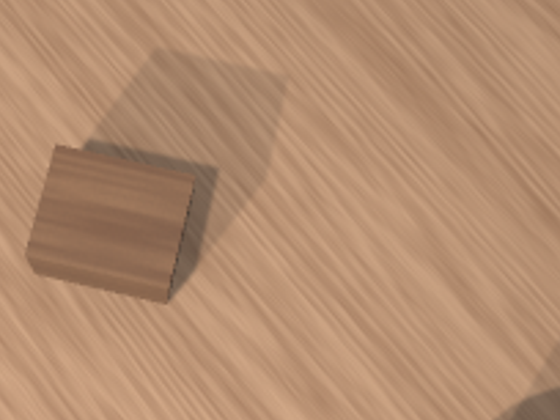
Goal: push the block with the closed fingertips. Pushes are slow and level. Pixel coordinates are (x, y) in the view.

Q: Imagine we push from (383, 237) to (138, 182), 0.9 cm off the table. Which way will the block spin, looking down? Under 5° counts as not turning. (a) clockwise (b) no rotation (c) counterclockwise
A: c
